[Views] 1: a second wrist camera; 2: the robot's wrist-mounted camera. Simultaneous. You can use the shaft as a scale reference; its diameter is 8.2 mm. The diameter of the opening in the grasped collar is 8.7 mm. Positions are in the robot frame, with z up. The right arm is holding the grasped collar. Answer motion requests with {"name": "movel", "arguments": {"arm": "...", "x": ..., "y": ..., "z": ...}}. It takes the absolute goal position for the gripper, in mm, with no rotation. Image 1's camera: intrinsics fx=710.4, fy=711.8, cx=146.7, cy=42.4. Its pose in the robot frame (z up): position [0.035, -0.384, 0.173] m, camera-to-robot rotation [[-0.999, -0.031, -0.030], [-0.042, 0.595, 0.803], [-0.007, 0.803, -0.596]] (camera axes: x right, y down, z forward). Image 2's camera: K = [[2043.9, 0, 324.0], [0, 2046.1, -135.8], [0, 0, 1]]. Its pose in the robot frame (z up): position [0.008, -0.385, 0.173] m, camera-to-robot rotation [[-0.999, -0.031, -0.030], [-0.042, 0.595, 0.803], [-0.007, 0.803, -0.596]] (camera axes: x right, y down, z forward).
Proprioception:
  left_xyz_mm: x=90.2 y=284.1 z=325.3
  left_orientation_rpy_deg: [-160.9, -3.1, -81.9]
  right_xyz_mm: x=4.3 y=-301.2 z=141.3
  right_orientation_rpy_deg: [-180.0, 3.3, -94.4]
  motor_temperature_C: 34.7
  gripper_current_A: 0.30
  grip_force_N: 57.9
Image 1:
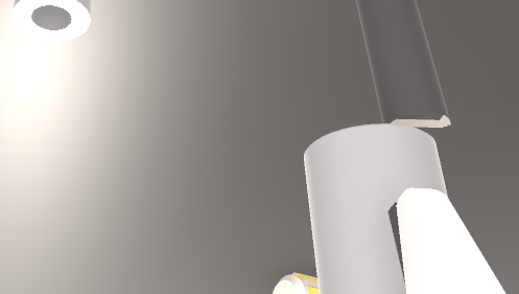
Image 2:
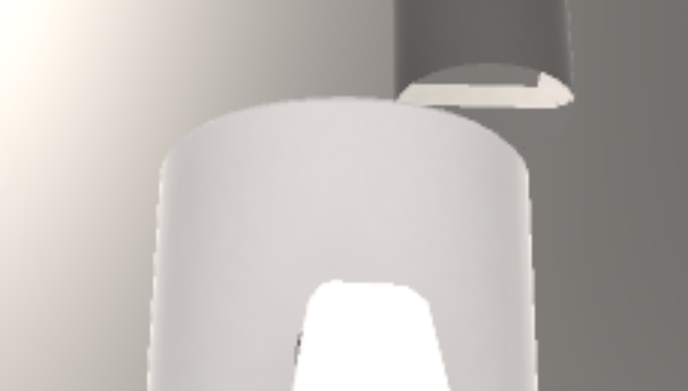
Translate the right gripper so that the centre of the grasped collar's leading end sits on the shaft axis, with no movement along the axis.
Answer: {"name": "movel", "arguments": {"arm": "right", "x": -1.9, "y": -303.3, "z": 141.3}}
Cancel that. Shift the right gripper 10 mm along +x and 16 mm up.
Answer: {"name": "movel", "arguments": {"arm": "right", "x": 14.3, "y": -301.2, "z": 157.3}}
